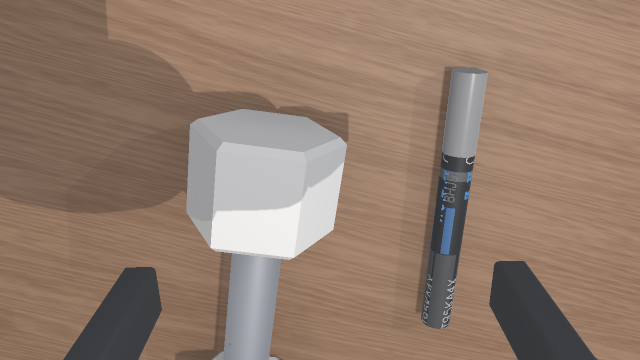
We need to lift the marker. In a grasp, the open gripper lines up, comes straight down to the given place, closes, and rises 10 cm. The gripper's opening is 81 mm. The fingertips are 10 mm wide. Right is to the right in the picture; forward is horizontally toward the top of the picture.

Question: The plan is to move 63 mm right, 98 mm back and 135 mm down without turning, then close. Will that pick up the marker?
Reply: Yes.

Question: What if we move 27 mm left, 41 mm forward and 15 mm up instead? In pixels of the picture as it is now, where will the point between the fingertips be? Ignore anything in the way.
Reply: (182, 142)

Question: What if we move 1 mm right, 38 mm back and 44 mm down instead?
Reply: (324, 307)

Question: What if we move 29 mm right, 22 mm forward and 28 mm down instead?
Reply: (428, 161)

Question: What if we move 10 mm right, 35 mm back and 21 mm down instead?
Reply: (355, 343)

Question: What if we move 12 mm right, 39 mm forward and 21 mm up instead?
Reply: (397, 165)

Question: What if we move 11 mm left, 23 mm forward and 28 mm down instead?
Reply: (283, 160)
